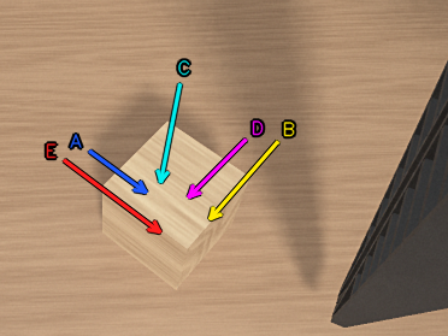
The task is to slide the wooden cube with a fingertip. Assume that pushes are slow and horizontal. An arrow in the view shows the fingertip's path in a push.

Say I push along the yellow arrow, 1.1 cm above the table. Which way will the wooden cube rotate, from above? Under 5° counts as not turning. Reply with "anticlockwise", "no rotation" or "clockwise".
clockwise
